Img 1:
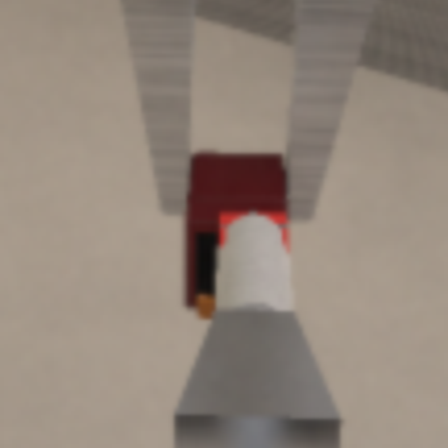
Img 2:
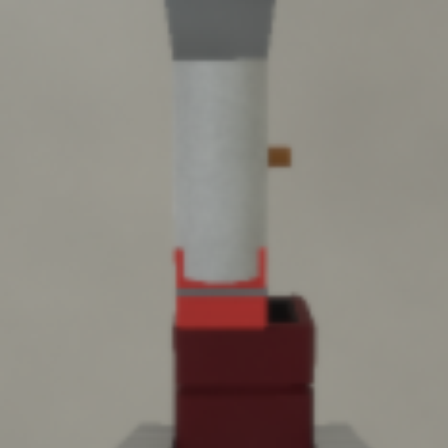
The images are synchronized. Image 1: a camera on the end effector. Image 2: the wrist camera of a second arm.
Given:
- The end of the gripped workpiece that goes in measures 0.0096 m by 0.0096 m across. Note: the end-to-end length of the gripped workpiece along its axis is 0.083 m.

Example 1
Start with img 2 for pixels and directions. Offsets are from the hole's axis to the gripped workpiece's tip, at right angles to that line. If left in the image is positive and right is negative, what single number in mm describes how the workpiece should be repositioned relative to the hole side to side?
-2 mm
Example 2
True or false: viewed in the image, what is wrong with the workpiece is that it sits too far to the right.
False
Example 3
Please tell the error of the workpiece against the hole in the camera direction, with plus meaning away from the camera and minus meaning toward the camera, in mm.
-5 mm
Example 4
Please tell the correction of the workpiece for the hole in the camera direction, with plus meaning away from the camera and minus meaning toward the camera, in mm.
+5 mm
